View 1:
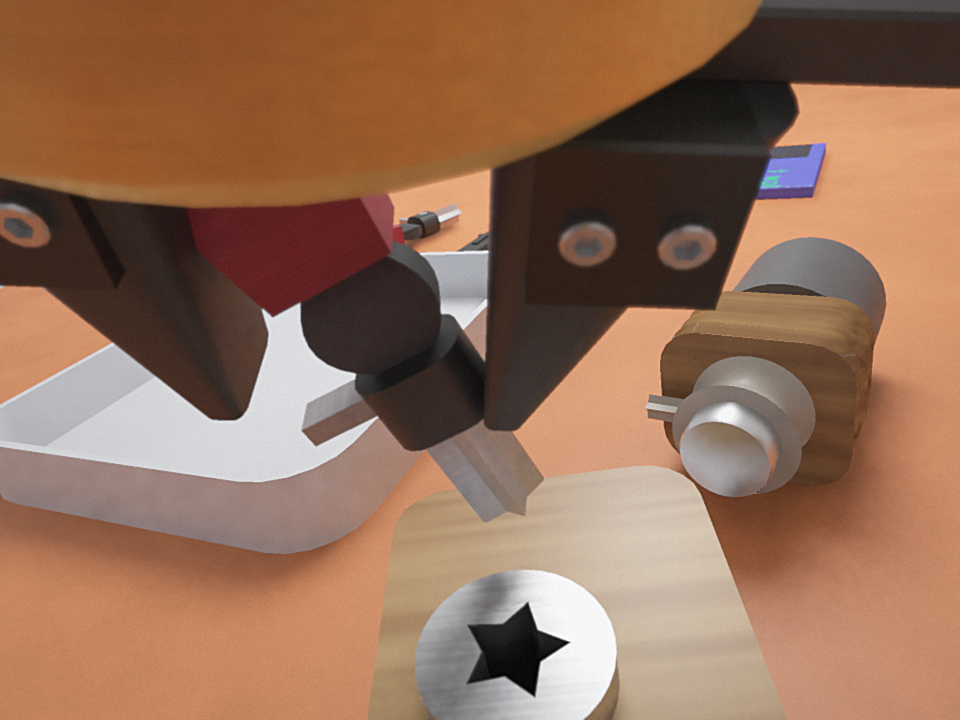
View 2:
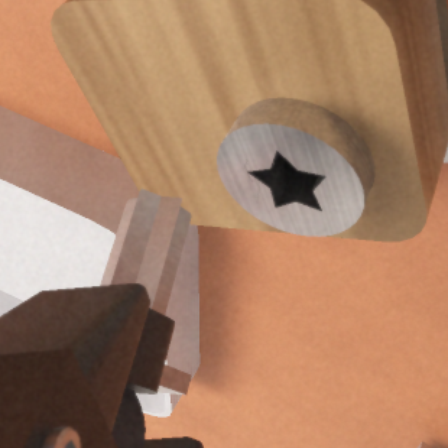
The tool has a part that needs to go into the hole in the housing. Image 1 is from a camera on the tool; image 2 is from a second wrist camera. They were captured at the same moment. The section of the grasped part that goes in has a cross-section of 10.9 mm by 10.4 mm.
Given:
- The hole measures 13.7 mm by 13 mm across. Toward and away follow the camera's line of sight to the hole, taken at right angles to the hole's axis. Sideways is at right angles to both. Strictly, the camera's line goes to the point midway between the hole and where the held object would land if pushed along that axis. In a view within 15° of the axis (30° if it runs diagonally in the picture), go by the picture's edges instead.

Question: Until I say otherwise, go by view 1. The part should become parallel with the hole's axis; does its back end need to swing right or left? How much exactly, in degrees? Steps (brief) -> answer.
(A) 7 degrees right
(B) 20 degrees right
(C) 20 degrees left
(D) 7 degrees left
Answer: Tip at (510, 495)
50 mm back along its center line: (308, 222)
If it were straight, that would be at (448, 164)
The difference has a component of 148.7 px left
At about 8.88 px/mm, that's 148.7 / 8.88 = 16.7 mm
Its back end leans asin(16.7 / 50) = 20° that way, so its tip points right
Answer: B
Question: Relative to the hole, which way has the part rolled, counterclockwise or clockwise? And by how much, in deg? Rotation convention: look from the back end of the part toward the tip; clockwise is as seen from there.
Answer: Counterclockwise, 3 degrees
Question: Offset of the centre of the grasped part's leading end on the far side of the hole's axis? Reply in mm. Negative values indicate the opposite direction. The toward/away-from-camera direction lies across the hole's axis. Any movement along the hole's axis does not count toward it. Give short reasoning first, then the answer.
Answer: View 1: tip at (510, 495), hole at (513, 648)
View 2: tip at (160, 202), hole at (289, 184)
Let g be the gap along the axis, d the offset away from view 1's camera, and s the offset to the right in view 1
s ≈ 3.9 mm
In view 1 it looks 20.6 mm out along the axis: 0.61 g + 0.8 d - 0.03 s = 20.6
In view 2 it looks -17.9 mm across the axis (right is positive): -0.76 d - 0.64 s = -17.9
Solving: g = 7.4 mm, d = 20.3 mm
Answer: 20.3
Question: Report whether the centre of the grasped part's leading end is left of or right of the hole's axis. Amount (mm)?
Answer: Right, 3.9 mm
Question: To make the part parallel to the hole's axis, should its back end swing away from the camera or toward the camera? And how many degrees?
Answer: Away, 2 degrees
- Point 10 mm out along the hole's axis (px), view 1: (502, 596)
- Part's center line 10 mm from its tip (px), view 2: (144, 258)
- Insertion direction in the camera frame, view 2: [0.27, -0.67, 0.69]
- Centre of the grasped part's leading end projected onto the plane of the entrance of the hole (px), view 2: (181, 171)
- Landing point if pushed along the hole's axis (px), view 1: (518, 532)
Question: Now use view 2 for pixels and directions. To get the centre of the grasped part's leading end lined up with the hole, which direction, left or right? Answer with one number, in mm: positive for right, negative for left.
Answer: 16.9
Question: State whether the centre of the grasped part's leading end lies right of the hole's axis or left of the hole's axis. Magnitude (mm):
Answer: Left, 16.9 mm
